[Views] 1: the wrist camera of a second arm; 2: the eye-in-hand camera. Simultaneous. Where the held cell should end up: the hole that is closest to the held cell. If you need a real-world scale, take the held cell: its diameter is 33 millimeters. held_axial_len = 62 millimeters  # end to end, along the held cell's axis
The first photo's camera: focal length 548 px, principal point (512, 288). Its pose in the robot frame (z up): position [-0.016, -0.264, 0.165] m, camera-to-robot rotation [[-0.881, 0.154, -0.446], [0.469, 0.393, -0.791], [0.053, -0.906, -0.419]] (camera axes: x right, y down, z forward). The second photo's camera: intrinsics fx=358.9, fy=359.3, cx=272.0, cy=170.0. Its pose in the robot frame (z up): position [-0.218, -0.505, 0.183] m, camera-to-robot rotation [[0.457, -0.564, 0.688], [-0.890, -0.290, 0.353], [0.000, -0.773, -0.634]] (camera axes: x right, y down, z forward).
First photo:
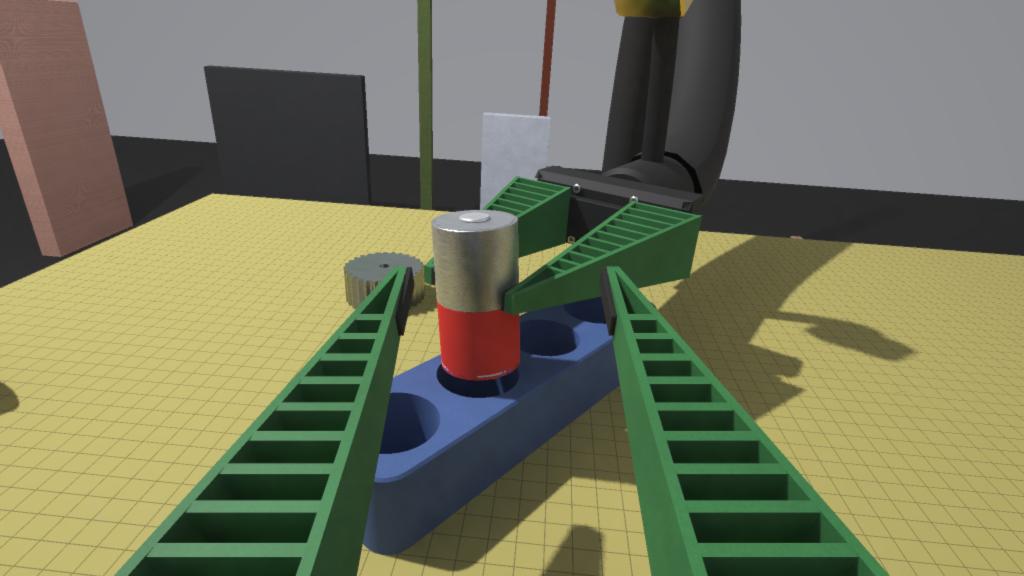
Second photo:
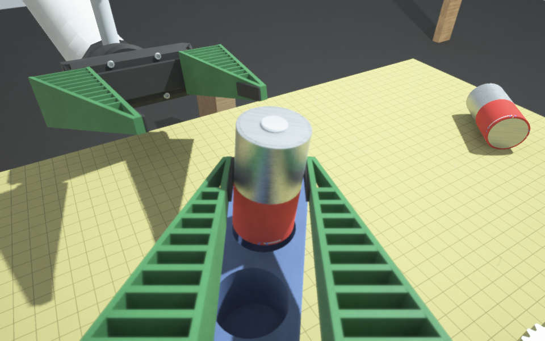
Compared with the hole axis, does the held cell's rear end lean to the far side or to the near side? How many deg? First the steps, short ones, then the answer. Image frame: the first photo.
Leading end at (481, 360)
50 mm back along its center line: (475, 246)
If it were straight, that would be at (484, 249)
The difference has a component of 3.0 px to the far side
At about 0.92 px/mm, that's 3.0 / 0.92 = 3.3 mm
Its rear end leans asin(3.3 / 50) = 4° that way, so its leading end points to the near side
Final answer: Far side, 4°
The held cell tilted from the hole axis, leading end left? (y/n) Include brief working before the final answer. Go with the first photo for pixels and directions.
Leading end at (481, 360)
50 mm back along its center line: (475, 246)
If it were straight, that would be at (484, 249)
The difference has a component of 9.1 px left
At about 2.6 px/mm, that's 9.1 / 2.6 = 3.5 mm
Its rear end leans asin(3.5 / 50) = 4° that way, so its leading end points right
Final answer: No
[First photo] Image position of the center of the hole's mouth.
(478, 373)
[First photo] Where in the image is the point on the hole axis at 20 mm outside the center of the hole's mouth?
(479, 332)
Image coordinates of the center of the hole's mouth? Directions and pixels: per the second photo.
(264, 226)
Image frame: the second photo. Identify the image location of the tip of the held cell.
(263, 221)
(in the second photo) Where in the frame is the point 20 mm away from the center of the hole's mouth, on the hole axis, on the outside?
(263, 200)
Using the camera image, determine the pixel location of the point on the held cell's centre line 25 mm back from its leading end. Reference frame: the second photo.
(267, 186)
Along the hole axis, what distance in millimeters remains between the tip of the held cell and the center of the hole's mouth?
5.7 mm
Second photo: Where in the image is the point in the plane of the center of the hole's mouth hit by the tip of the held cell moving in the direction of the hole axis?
(263, 228)
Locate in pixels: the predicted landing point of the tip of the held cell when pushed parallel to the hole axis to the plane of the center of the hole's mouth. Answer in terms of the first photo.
(480, 372)
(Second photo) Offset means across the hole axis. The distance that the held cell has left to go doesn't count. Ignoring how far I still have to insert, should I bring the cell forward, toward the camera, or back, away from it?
I should bring it back.
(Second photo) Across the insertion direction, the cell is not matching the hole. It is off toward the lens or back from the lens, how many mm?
Toward the lens, 1.3 mm.
